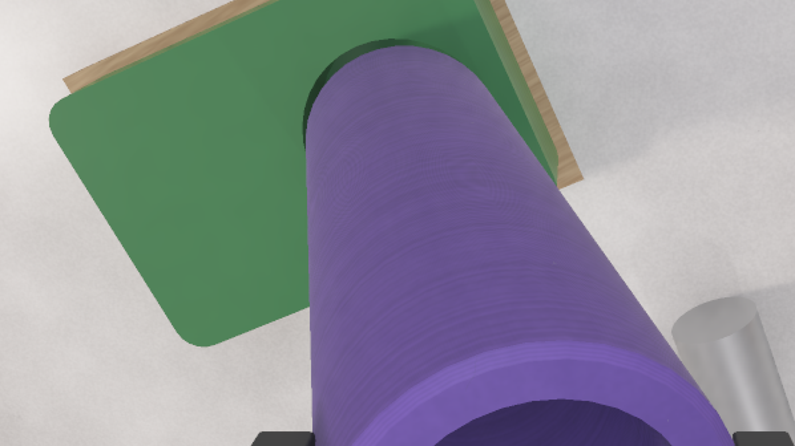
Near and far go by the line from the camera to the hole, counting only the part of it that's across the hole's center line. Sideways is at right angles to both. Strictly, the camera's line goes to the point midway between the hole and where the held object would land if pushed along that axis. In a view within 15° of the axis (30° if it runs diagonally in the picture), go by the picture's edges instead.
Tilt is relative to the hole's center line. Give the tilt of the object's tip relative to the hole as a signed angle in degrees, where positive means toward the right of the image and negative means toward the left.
-11°
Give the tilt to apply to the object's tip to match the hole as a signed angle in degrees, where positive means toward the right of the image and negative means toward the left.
+11°
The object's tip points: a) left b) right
a
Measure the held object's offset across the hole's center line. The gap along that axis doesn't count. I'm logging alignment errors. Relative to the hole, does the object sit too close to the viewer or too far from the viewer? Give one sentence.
It sits too close to the viewer.
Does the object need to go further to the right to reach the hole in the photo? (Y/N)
N
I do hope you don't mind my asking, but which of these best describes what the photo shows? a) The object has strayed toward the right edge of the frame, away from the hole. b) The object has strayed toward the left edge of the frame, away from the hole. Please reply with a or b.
a
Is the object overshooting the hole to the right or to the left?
right
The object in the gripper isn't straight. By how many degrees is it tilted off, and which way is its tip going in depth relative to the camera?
7°, tip away from the camera
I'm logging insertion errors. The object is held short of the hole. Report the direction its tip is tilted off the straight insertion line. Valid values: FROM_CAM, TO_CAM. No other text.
FROM_CAM
